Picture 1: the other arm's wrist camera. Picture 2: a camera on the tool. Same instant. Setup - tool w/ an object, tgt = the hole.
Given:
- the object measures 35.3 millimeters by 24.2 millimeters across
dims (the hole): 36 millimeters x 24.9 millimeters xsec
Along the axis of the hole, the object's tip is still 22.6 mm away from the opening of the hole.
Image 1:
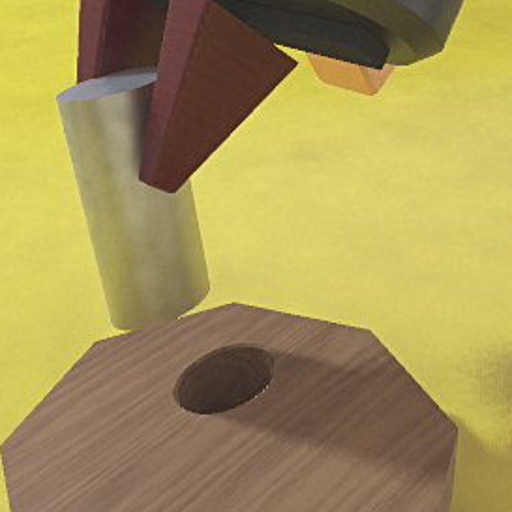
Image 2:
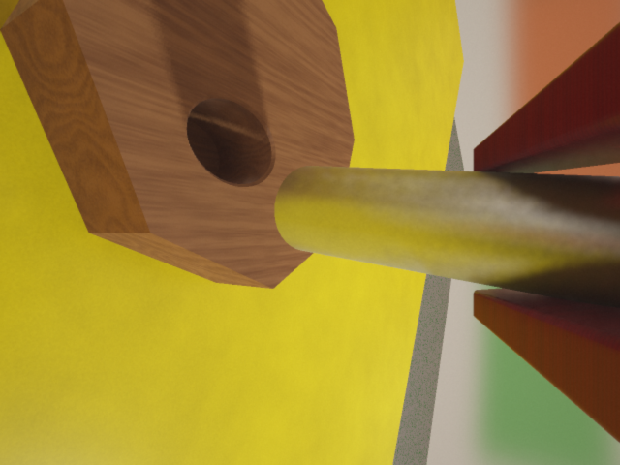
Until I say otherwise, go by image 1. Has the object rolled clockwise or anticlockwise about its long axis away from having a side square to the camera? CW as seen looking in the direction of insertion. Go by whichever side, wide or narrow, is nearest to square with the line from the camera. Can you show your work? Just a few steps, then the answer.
Across its leading end, its midline runs from [116, 328] to [203, 278]
Square to the camera, that would run from [106, 315] to [215, 289]
So it's rolled about 32° anticlockwise
Answer: anticlockwise

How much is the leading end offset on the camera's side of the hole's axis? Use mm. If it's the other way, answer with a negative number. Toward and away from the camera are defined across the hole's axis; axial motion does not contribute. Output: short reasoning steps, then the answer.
Image 1: leading end at [161, 302], hole at [227, 376]
Image 2: leading end at [312, 209], hole at [237, 142]
Let g be the gap along the axis, d the offset away from image 1's camera, and s the offset to the right in image 1
s ≈ -17.8 mm
In image 1 it looks 24.7 mm out along the axis: 0.76 g + 0.65 d + 0.03 s = 24.7
In image 2 it looks 16.6 mm out along the axis: 0.74 g - 0.55 d - 0.37 s = 16.6
Solving: g = 22.7 mm, d = 12.3 mm
Answer: -12.3

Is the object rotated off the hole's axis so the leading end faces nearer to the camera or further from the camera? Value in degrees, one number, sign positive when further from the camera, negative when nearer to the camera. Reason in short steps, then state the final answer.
If it were straight, the object would be seen about 55° from end-on
It's seen about 61° from end-on
Its tail end leans 61 - 55 = 6° further from the camera, so its leading end points nearer to the camera
Answer: -6

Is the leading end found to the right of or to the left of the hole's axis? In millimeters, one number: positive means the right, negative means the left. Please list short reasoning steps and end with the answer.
Leading end at [161, 302], hole at [227, 376]
Gap along the axis ≈ 22.6 mm
Pushed straight in, it lands at [169, 358]
Its miss has a component of 55.6 px to the left
Scale that way ≈ 3.12 px/mm
Offset = 55.6 / 3.12 = 17.8 mm
Answer: -17.8

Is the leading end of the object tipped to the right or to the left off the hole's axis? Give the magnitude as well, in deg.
right, 4°

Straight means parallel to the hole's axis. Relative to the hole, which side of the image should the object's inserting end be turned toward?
Left
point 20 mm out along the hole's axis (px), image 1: [222, 325]
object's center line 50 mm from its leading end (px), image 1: [129, 153]
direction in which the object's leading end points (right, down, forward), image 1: [0.14, 0.91, 0.38]
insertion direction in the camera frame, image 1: [0.05, 0.88, 0.47]
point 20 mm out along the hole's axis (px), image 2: [291, 132]
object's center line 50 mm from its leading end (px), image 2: [511, 231]
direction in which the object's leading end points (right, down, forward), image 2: [-0.84, -0.13, 0.53]
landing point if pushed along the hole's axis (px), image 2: [252, 211]

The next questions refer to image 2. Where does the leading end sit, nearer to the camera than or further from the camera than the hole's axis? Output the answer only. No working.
further
